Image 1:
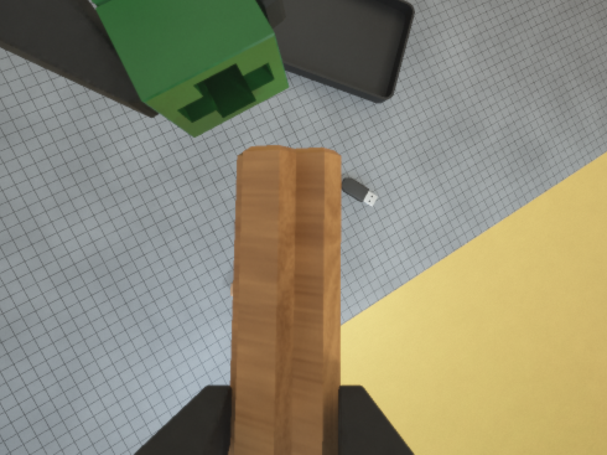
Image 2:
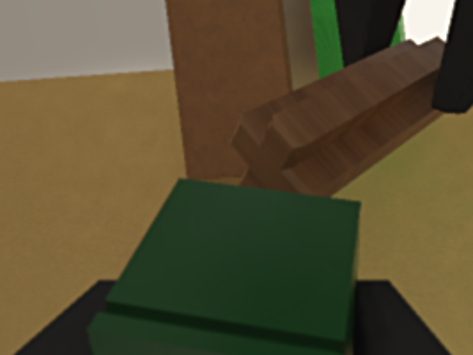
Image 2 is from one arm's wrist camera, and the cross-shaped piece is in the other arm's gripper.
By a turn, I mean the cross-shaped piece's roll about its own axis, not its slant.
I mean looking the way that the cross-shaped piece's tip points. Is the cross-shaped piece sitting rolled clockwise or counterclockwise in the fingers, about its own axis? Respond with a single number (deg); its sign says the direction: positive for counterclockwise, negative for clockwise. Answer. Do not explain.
+25
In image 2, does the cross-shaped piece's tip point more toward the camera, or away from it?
toward
